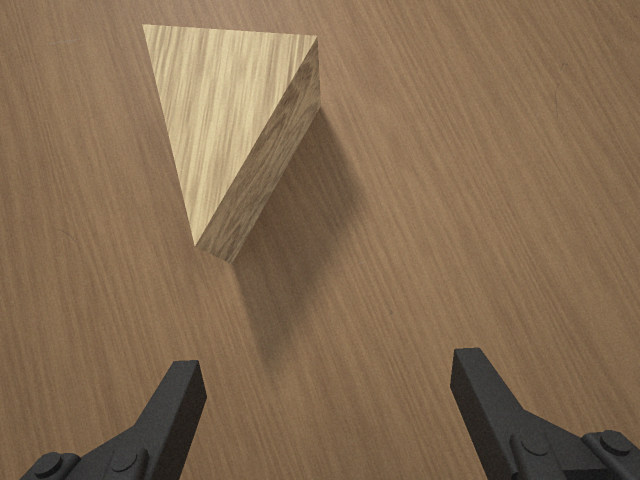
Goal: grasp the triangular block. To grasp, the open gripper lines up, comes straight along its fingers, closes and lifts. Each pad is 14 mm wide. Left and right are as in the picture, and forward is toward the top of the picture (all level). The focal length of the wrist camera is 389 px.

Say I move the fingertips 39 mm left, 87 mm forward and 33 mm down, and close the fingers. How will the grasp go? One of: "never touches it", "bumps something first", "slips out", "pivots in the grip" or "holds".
holds

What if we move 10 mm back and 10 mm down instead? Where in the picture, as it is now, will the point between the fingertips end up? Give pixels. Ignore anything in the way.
(327, 405)

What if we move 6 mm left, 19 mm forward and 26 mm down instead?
(308, 306)

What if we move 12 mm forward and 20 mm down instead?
(327, 325)

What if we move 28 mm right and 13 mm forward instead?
(428, 325)

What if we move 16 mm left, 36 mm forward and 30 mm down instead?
(283, 257)
